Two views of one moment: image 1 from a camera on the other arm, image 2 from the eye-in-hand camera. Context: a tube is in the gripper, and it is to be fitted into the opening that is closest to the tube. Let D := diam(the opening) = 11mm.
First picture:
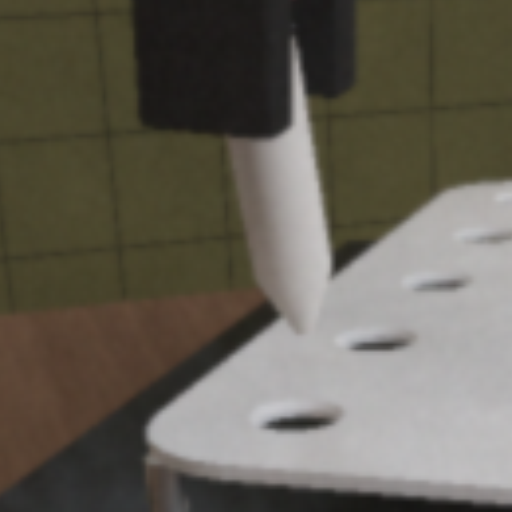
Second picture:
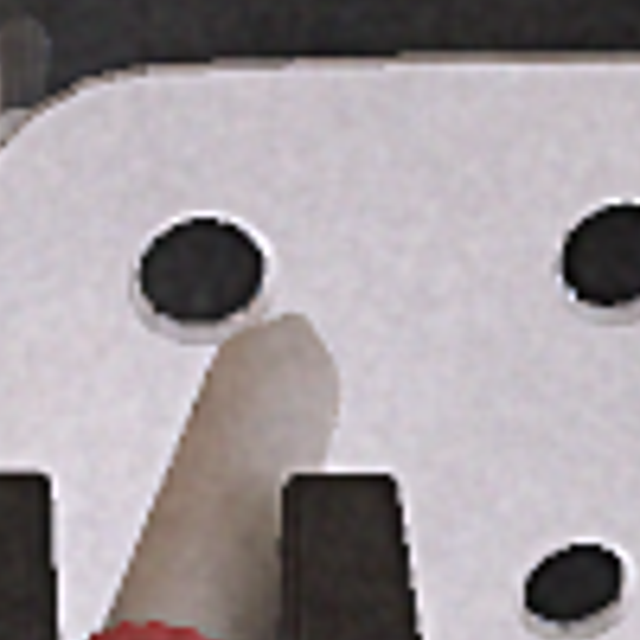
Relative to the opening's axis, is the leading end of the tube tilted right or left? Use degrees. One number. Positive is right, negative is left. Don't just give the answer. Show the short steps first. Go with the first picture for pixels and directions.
Leading end at (304, 330)
20 mm back along its center line: (280, 199)
If it were straight, that would be at (296, 183)
The difference has a component of 17.0 px left
At about 7.66 px/mm, that's 17.0 / 7.66 = 2.2 mm
Its tail end leans asin(2.2 / 20) = 6° that way, so its leading end points right
Final answer: 6

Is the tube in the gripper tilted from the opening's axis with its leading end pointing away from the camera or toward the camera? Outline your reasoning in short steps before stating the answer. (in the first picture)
If it were straight, the tube would be seen about 74° from end-on
It's seen about 59° from end-on
Its tail end leans 74 - 59 = 15° toward the camera, so its leading end points away from the camera
Final answer: Away

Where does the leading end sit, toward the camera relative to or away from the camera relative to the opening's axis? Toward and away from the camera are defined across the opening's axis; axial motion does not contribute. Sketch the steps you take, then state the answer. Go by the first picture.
The first picture: leading end at (304, 330), opening at (297, 414)
The second picture: leading end at (295, 326), opening at (203, 280)
Let g be the gap along the axis, d the offset away from the first picture's camera, and s the offset to the right in the first picture
s ≈ 1.5 mm
In the first picture it looks 11.5 mm out along the axis: 0.95 g + 0.32 d = 11.5
In the second picture it looks 6.6 mm across the axis (right is positive): 0.98 d + 0.21 s = 6.6
Solving: g = 9.9 mm, d = 6.4 mm
Final answer: Away
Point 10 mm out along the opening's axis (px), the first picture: (293, 343)
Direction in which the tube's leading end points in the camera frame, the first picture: [0.12, 0.76, 0.64]
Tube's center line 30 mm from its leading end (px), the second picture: (221, 542)
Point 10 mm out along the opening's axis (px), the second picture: (214, 339)
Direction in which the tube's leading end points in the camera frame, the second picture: [0.21, -0.61, 0.77]
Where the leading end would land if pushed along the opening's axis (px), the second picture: (279, 268)
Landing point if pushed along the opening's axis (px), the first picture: (307, 399)
